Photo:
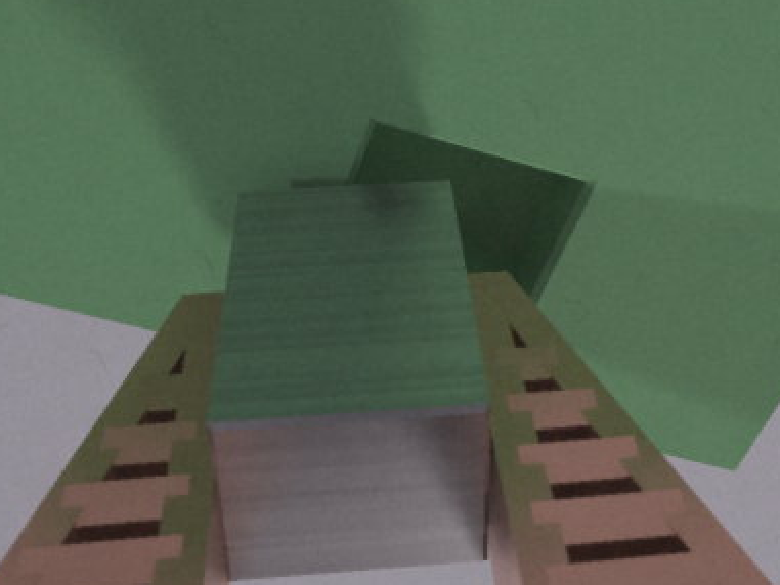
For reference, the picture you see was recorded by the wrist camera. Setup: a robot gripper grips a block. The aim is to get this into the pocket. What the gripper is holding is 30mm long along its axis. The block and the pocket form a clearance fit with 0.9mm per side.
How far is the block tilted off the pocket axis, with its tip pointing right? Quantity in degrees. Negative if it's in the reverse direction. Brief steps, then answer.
Tip at [348, 251]
20 mm back along its center line: [352, 400]
If it were straight, that would be at [336, 409]
The difference has a component of 15.8 px right
At about 12.66 px/mm, that's 15.8 / 12.66 = 1.2 mm
Its tail end leans asin(1.2 / 20) = 3° that way, so its tip points left
Final answer: -3

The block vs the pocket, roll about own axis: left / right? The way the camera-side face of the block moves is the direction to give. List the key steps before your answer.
Across its tip, its midline runs from [250, 257] to [445, 245]
Matched to the pocket, that would run from [253, 229] to [440, 272]
So it's rolled about 20° left
Final answer: left

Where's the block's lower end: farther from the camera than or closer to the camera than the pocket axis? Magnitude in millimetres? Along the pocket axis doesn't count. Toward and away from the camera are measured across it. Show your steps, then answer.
Tip at [348, 251], pocket at [453, 226]
Gap along the axis ≈ 2.5 mm
Pushed straight in, it lands at [349, 235]
Its miss has a component of 9.7 px farther from the camera
Scale that way ≈ 8.32 px/mm
Offset = 9.7 / 8.32 = 1.2 mm
Final answer: 1.2 mm farther
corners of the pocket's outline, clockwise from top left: [375, 126], [587, 185], [523, 316], [323, 265]
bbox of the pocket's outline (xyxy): [323, 126, 587, 316]
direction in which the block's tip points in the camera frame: [-0.08, -0.41, 0.91]
